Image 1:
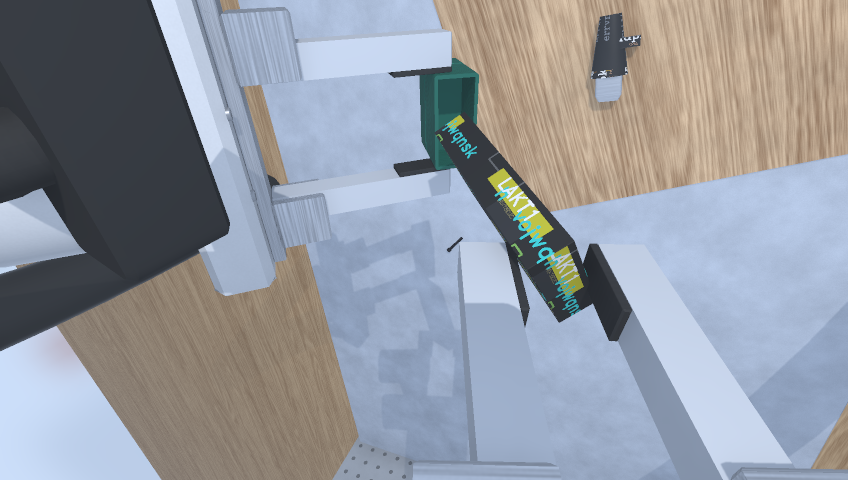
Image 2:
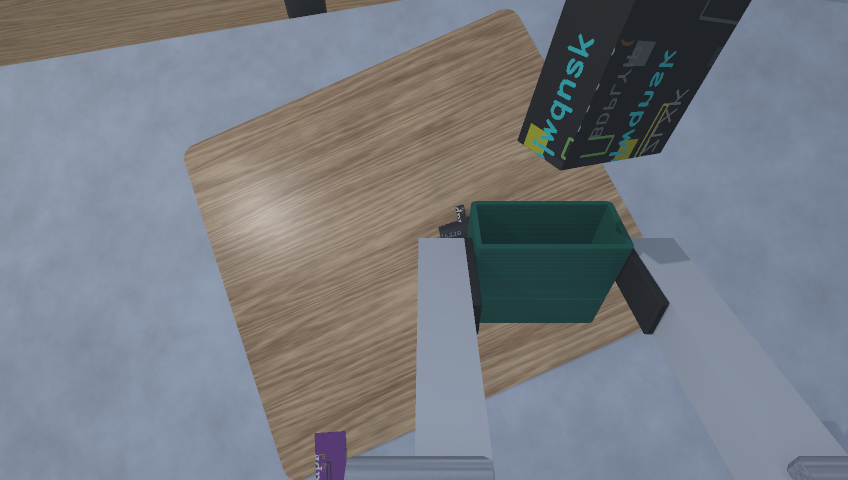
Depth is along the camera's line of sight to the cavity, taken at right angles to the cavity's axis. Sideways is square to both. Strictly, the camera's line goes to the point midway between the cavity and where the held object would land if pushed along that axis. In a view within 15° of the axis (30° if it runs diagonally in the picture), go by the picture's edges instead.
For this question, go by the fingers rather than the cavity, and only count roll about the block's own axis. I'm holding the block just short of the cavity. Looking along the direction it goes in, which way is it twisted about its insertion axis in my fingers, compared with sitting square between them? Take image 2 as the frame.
Counterclockwise
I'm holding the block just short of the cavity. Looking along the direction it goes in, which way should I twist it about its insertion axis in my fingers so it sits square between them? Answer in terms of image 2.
Clockwise
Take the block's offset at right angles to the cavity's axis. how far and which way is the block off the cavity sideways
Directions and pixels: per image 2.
5 mm right
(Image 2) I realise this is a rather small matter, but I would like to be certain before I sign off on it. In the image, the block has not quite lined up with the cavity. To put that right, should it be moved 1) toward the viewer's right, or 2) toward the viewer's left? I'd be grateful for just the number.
2
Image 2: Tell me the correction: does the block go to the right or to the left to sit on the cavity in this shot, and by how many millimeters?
To the left, 5 millimeters
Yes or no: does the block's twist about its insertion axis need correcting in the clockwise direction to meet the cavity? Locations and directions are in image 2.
Yes
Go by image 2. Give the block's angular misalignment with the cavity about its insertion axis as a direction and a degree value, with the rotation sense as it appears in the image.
anticlockwise 30 deg
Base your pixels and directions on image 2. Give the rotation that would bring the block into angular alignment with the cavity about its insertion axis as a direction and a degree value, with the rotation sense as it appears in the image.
clockwise 30 deg
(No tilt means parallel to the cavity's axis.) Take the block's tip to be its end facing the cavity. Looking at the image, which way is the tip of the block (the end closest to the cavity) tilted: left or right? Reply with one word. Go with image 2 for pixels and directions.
left
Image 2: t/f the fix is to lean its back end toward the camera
true
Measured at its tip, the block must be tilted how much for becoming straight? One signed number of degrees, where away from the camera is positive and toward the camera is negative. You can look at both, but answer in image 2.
+11°
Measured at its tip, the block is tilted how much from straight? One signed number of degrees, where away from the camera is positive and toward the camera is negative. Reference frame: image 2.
-11°
